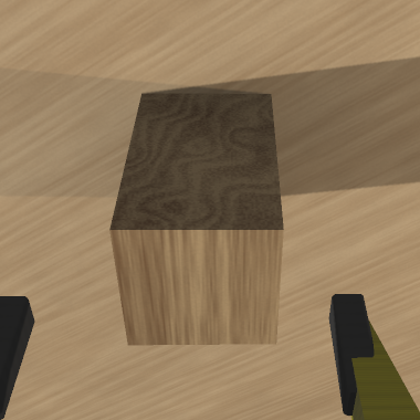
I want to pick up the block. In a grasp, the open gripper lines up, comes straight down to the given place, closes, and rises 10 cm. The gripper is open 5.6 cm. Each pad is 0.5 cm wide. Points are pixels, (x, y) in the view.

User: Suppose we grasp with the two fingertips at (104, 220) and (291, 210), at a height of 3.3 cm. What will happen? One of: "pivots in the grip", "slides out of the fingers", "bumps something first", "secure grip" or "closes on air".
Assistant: secure grip
